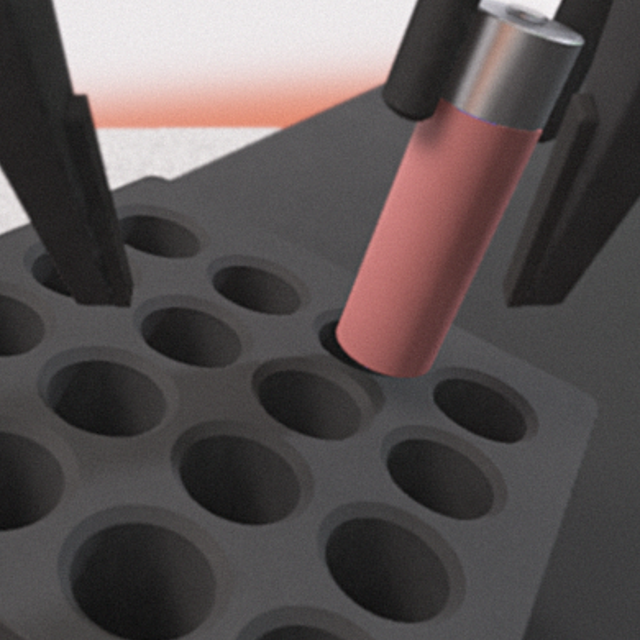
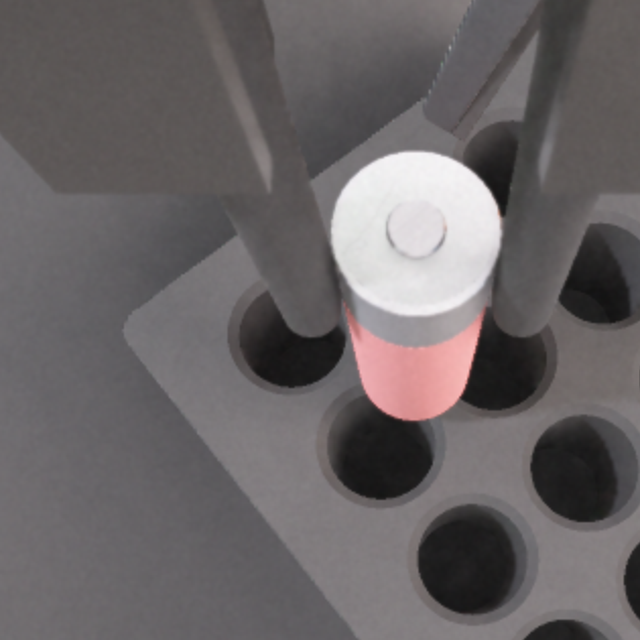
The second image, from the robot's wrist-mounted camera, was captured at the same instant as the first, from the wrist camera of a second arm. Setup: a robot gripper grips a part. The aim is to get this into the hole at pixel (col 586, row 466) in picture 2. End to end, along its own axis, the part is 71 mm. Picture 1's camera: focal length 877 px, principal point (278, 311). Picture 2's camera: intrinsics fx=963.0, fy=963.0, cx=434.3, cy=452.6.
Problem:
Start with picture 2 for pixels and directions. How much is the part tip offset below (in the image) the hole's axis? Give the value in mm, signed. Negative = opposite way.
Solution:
-18.1

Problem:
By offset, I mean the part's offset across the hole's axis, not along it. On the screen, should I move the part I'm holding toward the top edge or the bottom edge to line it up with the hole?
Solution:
bottom

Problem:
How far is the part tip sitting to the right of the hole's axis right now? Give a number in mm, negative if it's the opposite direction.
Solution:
-34.6
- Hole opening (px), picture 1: (194, 329)
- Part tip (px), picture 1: (383, 347)
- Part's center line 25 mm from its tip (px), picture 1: (427, 245)
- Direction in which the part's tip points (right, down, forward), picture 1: [-0.28, 0.82, 0.51]
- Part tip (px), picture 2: (414, 367)
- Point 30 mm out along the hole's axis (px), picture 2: (618, 442)
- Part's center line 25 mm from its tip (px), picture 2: (414, 332)
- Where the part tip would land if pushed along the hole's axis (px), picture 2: (414, 377)
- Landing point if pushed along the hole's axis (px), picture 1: (369, 379)
